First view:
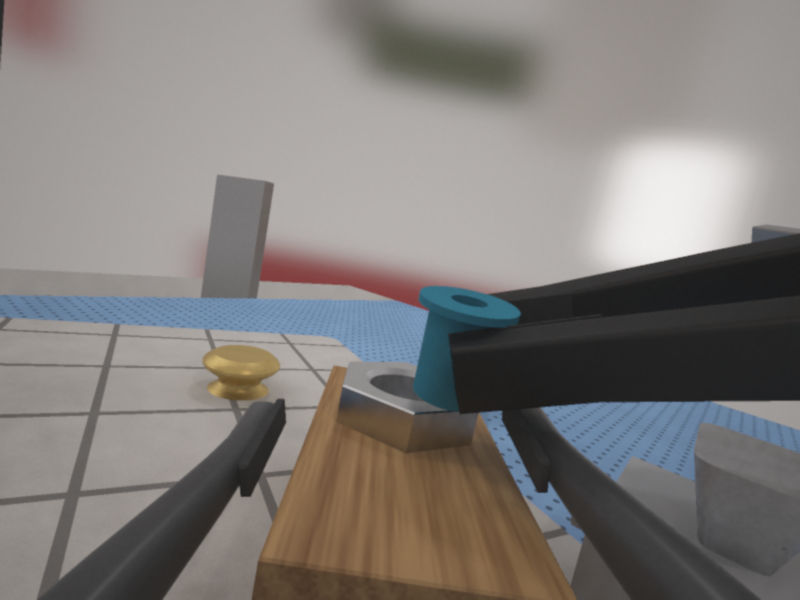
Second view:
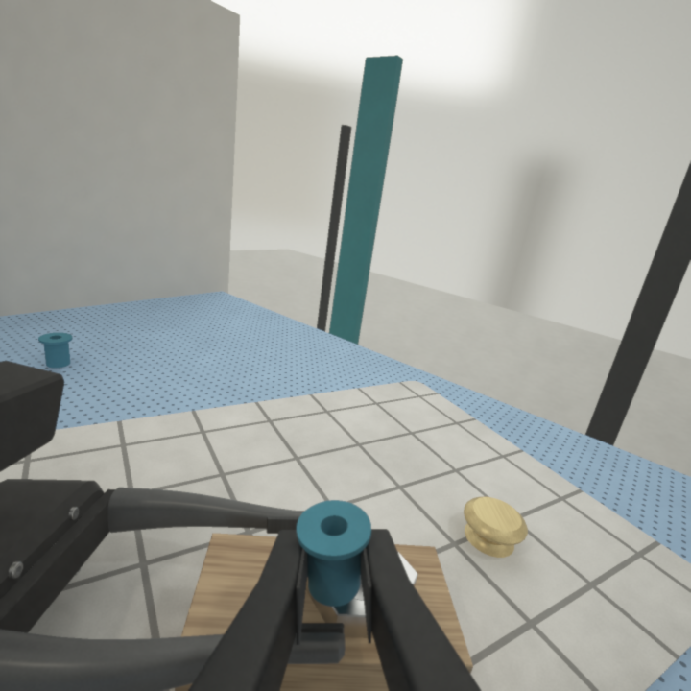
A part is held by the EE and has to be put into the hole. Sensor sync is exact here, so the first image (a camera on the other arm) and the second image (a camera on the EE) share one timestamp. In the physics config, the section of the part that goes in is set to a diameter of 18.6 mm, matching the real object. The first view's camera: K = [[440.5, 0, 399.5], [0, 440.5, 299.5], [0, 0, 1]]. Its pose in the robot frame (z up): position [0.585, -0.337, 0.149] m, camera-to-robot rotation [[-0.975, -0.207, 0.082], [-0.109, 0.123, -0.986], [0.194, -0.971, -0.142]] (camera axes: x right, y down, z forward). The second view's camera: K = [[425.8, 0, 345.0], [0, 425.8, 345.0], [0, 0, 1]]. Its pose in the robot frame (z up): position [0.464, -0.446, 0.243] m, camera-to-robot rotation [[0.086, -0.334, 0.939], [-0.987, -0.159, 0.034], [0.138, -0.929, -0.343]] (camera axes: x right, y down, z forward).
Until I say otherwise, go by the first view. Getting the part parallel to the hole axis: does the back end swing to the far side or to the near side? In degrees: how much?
far side, 7°
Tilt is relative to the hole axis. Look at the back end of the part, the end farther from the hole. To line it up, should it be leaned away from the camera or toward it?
Away
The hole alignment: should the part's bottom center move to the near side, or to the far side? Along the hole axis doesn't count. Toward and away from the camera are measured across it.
far side
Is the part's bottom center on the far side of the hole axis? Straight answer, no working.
no
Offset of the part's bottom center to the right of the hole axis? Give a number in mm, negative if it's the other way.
10.8
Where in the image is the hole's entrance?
[409, 383]
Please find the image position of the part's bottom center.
[447, 392]
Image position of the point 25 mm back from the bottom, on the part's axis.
[468, 303]
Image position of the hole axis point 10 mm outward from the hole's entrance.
[416, 350]
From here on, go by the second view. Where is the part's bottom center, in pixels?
[334, 582]
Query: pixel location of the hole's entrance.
[363, 570]
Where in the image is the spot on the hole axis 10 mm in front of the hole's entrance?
[367, 550]
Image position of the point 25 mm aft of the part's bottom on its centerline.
[334, 526]
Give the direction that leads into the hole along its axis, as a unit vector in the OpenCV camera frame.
[-0.14, 0.93, 0.34]
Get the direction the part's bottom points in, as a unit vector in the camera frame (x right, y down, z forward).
[-0.01, 0.94, 0.34]
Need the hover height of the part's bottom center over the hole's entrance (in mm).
3.3 mm
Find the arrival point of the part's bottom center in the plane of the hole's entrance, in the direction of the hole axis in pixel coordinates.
[332, 589]
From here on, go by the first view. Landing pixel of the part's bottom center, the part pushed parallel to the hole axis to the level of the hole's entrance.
[444, 404]
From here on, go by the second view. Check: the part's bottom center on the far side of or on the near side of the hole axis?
near side
